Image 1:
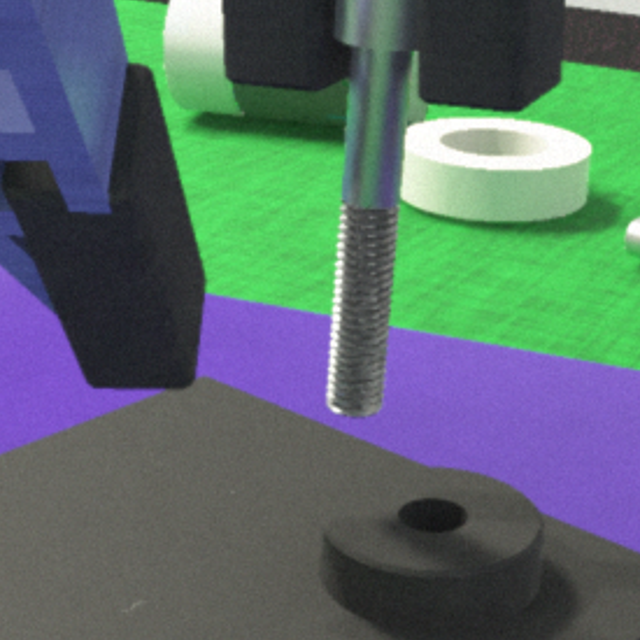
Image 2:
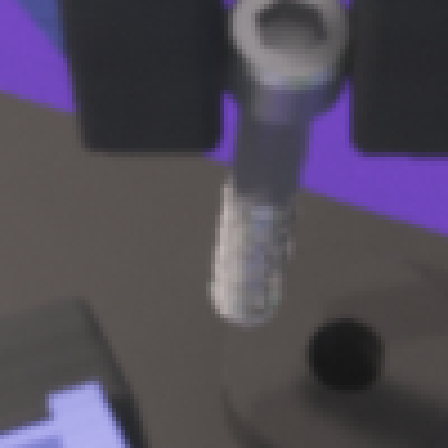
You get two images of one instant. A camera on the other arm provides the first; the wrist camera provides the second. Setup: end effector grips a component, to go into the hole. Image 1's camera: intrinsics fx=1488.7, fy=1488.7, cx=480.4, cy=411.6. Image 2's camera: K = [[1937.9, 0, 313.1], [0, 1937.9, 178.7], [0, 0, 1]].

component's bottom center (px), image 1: (354, 406)
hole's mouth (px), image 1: (433, 515)
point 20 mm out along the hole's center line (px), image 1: (443, 300)
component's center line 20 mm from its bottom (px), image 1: (372, 184)
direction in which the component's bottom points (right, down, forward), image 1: [-0.11, 0.90, 0.43]
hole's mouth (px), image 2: (346, 354)
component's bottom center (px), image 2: (245, 296)
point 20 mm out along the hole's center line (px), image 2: (365, 239)
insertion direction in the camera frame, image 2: [-0.05, 0.47, 0.88]
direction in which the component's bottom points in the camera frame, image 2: [-0.10, 0.48, 0.87]
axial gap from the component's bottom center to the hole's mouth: 9 mm
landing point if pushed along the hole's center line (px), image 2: (243, 342)
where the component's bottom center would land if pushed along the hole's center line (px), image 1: (352, 492)

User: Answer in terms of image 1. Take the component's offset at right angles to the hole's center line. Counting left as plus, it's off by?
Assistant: 7 mm

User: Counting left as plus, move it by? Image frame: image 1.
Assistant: -7 mm

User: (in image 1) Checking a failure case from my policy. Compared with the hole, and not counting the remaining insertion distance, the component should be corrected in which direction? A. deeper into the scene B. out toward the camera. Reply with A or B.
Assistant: B

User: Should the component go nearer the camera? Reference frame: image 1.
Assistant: Yes

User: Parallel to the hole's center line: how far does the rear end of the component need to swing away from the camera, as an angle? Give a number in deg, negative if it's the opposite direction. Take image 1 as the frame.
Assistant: 1

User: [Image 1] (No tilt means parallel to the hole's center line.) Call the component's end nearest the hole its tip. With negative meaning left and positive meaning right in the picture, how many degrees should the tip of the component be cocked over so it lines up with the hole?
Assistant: 3°

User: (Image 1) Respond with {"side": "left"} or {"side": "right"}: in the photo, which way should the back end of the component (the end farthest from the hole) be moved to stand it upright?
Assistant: {"side": "left"}
